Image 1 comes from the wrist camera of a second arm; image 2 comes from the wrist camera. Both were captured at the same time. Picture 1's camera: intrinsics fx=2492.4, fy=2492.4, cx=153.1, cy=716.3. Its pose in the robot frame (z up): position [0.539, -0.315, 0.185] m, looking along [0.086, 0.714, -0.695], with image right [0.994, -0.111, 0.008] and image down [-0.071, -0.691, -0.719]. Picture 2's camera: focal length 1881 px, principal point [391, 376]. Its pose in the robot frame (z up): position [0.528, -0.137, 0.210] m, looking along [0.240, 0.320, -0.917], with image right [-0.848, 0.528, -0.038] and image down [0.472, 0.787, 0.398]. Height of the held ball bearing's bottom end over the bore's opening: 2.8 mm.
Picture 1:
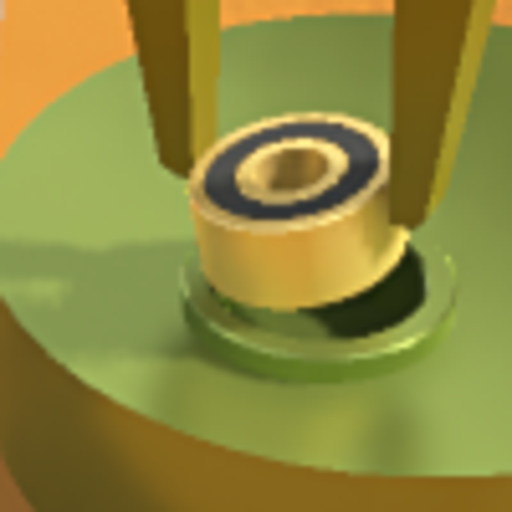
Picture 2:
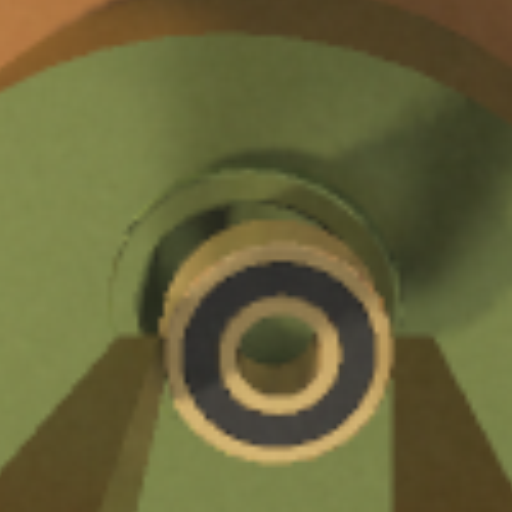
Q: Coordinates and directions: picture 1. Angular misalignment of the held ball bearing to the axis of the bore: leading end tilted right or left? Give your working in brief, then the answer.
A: Leading end at [303, 247]
10 mm back along its center line: [291, 169]
If it were straight, that would be at [308, 168]
The difference has a component of 17.1 px left
At about 9.34 px/mm, that's 17.1 / 9.34 = 1.8 mm
Its rear end leans asin(1.8 / 10) = 10° that way, so its leading end points right
So: right
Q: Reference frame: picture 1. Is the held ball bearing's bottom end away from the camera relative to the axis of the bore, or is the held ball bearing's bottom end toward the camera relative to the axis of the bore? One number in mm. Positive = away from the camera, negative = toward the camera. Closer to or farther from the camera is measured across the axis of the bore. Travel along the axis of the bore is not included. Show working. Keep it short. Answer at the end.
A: Picture 1: leading end at [303, 247], bore at [319, 276]
Picture 2: leading end at [272, 326], bore at [254, 312]
Let g be the gap along the axis, d the offset away from picture 1's camera, and s the offset to the right in picture 1
s ≈ -1.9 mm
In picture 1 it looks 3.0 mm out along the axis: 0.83 g + 0.56 d = 3.0
In picture 2 it looks 2.2 mm across the axis (right is positive): 0.61 d - 0.79 s = 2.2
Solving: g = 2.8 mm, d = 1.1 mm
So: +1.1
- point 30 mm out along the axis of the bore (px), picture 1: [335, 28]
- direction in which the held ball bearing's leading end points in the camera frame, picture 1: [0.18, 0.71, 0.69]
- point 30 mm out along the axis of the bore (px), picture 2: [218, 435]
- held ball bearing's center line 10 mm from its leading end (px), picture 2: [279, 356]
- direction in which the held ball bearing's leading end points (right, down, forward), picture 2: [-0.13, -0.32, 0.94]
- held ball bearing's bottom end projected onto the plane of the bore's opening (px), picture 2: [275, 316]
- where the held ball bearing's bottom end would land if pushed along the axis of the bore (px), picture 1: [302, 269]
